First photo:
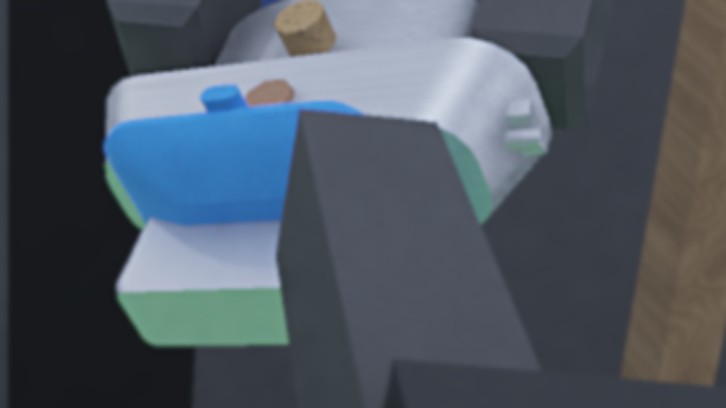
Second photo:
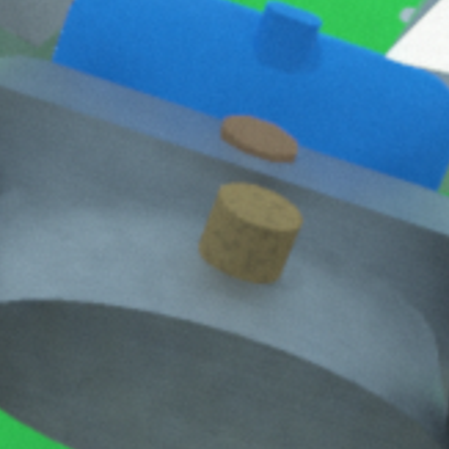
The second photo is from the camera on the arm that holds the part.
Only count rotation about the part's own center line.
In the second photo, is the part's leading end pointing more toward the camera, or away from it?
Away
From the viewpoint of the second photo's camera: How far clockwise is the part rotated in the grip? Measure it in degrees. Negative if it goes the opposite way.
+14
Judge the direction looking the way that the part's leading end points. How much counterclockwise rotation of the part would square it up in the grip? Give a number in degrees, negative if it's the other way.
+14
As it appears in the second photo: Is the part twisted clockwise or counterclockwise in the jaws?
Clockwise
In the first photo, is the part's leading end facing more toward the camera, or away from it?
Toward
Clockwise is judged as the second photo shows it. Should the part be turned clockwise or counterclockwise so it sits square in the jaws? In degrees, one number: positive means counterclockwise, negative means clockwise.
+14
